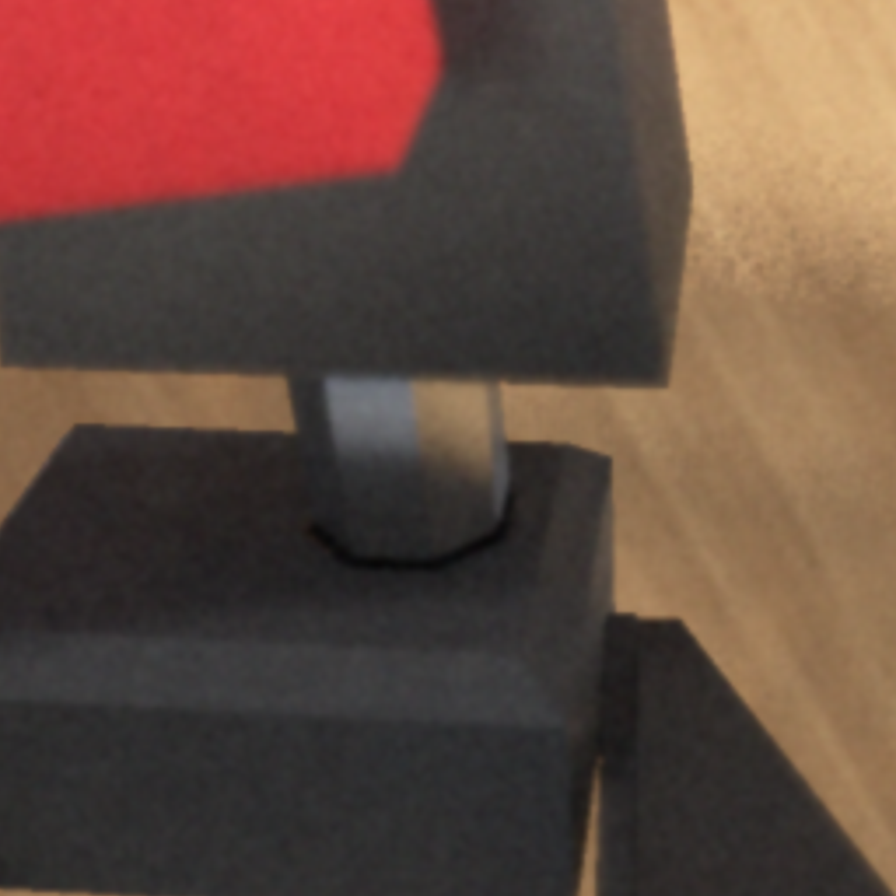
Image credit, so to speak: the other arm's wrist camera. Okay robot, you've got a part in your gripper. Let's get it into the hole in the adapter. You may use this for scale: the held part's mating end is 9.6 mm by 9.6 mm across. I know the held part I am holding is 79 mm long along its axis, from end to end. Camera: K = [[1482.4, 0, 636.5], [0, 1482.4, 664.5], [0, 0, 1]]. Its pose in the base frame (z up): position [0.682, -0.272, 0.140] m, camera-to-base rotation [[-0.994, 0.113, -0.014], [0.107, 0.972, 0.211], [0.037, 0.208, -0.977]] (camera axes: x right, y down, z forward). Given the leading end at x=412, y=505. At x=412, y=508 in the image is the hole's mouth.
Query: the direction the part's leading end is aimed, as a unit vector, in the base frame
[0.07, 0.88, -0.47]
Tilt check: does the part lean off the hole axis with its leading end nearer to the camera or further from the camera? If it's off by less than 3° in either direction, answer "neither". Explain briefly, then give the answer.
If it were straight, the part would be seen about 56° from end-on
It's seen about 56° from end-on
Its rear end leans 56 - 56 = 0°
Answer: neither
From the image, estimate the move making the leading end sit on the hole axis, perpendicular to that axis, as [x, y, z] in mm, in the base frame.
[0.0, 0.0, 0.0]
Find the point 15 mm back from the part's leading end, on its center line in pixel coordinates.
x=377, y=230
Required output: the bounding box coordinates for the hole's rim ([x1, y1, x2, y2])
[309, 454, 514, 568]
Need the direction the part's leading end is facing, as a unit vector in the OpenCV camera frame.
[0.01, 0.76, 0.65]
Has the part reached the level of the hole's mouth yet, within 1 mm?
yes
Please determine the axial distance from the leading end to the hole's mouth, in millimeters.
0.2 mm
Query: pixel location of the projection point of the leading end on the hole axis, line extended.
x=412, y=505
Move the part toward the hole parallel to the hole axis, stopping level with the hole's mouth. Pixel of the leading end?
x=412, y=508
